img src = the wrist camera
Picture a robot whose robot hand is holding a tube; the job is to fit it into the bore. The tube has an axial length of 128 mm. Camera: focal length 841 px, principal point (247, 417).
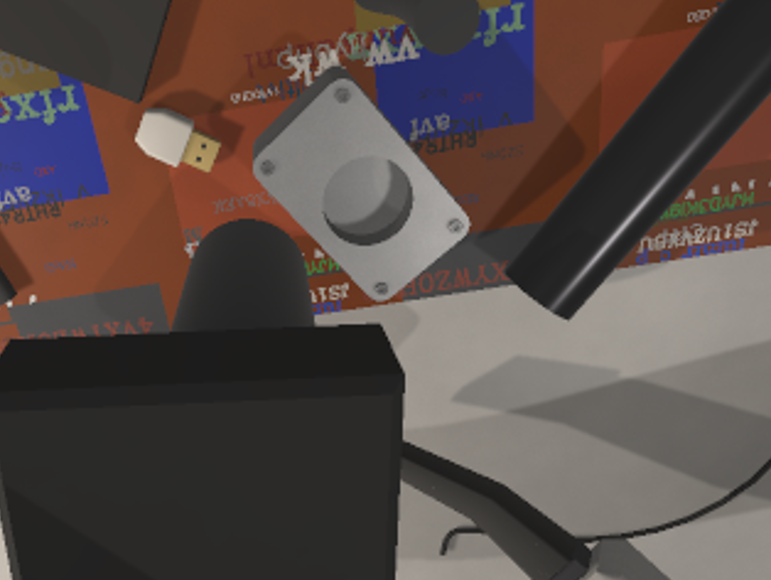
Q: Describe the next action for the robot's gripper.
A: Tilt the tube's back end 5° to the far side, pivoting on its tip. Move the tube 41 mm right and 14 mm to the far side. Then slide it straight in.
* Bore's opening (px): (367, 202)
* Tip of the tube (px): (247, 278)
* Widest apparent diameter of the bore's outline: 93 px
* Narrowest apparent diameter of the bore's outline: 86 px
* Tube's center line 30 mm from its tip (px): (245, 313)
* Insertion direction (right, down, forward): [0.00, -0.51, 0.86]

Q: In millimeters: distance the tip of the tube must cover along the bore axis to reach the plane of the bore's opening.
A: Unclear from this far: about 62 to 94 mm. A closer look would settle it.
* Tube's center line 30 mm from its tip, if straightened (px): (247, 323)
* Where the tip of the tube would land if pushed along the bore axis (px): (248, 190)
